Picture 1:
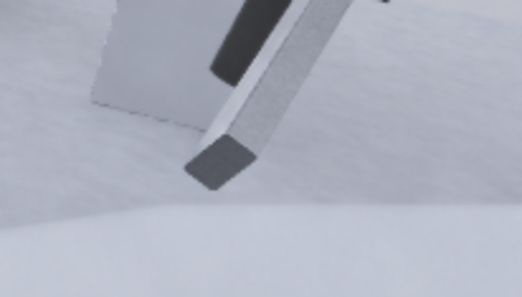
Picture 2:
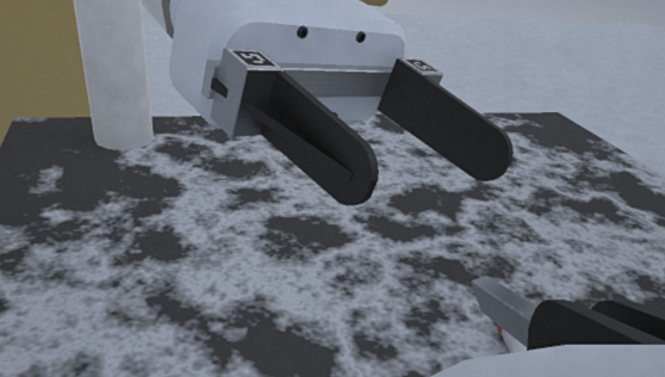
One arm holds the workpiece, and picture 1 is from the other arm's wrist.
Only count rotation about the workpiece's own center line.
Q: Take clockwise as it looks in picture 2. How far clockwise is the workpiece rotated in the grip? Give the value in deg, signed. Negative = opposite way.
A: -21
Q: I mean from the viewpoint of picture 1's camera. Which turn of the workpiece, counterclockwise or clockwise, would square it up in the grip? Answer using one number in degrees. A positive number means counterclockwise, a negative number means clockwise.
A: 21
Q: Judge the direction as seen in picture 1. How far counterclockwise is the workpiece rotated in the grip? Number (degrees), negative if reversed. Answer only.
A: -21
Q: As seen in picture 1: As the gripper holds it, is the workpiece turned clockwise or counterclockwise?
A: clockwise
